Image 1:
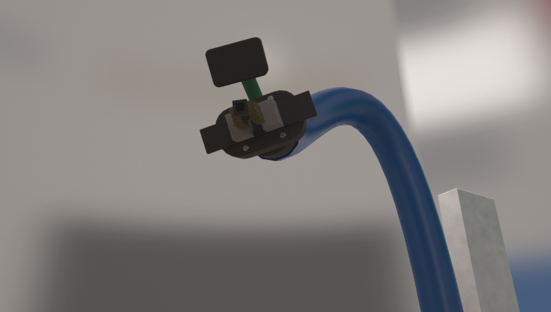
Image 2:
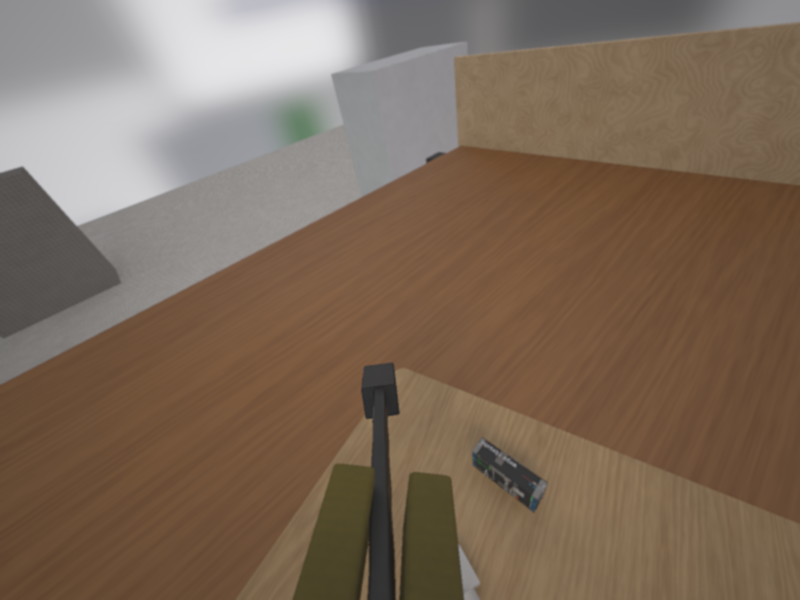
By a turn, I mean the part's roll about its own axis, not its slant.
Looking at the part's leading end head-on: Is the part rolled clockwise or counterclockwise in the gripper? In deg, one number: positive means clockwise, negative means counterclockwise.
+12
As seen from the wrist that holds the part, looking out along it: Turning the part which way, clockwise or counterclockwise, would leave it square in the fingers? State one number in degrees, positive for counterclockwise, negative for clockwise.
-12
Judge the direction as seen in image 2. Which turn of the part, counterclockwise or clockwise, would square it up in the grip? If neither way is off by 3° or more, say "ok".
clockwise
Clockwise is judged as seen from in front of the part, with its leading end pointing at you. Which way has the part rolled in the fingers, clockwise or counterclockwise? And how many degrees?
12° clockwise
